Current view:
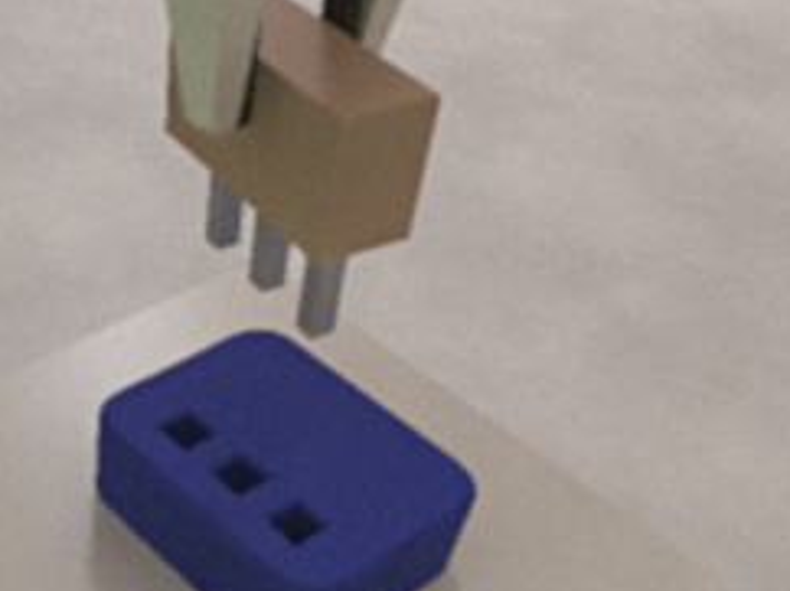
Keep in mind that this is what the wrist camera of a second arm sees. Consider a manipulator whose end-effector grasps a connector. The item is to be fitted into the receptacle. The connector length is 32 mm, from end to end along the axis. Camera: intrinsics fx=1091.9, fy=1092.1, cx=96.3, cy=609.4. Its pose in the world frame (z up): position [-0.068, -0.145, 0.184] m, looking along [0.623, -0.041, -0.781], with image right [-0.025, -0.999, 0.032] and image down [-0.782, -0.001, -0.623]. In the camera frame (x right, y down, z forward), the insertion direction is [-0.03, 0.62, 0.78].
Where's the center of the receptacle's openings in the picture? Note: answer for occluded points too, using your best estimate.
(240, 474)
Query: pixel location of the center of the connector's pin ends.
(266, 283)
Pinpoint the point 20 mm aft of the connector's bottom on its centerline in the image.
(284, 139)
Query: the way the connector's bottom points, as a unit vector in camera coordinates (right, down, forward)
[0.00, 0.66, 0.75]
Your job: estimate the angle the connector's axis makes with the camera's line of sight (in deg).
58
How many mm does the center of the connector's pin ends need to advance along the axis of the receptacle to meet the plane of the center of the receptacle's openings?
25.0 mm
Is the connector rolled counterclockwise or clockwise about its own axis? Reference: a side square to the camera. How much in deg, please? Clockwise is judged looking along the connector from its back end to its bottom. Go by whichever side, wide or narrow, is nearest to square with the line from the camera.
36° counterclockwise
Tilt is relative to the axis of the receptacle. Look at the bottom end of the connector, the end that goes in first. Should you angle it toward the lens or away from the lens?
away
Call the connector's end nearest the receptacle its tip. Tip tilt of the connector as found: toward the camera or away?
As found, the tip is tilted 2° toward the camera.
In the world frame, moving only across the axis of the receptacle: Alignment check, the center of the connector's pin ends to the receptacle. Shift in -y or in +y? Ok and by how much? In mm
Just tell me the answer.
1.4 mm +y
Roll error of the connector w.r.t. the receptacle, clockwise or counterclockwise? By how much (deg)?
12° clockwise
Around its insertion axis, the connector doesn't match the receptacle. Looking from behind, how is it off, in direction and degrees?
Clockwise by 12°
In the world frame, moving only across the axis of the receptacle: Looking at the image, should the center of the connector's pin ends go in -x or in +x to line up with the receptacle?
-x
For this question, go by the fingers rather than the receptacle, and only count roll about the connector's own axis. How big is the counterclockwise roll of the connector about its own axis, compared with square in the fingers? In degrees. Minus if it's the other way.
-12
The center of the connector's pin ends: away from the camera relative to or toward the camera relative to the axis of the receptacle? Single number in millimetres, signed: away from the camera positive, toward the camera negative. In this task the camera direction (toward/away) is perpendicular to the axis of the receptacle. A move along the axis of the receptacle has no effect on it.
11.6
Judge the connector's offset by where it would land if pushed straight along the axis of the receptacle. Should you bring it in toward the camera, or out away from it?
In toward the camera
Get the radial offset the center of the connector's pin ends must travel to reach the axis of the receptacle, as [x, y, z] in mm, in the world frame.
[-11.6, 1.4, 0.0]
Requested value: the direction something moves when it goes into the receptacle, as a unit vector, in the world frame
[0.00, 0.00, -1.00]
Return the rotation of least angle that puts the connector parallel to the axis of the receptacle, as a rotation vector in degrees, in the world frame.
[2, -3, 0]
